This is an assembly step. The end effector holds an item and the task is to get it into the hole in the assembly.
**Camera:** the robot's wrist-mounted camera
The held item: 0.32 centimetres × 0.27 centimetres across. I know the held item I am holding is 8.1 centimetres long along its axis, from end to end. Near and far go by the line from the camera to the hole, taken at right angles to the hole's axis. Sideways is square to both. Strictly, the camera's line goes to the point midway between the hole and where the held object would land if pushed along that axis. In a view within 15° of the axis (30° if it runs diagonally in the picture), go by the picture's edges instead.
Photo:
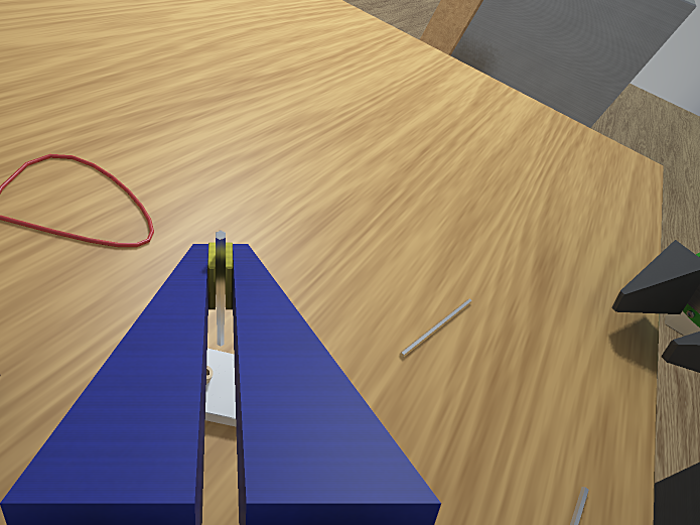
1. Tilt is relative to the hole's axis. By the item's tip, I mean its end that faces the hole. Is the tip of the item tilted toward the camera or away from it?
away
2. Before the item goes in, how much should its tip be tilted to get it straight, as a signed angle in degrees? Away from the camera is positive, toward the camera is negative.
-20°
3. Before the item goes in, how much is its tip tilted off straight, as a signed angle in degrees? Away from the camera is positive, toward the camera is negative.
+20°
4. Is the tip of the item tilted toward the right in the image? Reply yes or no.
yes
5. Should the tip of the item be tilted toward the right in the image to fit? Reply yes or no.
no
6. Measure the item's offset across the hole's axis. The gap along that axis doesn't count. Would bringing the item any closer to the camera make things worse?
Yes
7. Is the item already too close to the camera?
Yes
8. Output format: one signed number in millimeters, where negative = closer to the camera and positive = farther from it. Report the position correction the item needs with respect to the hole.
2.0
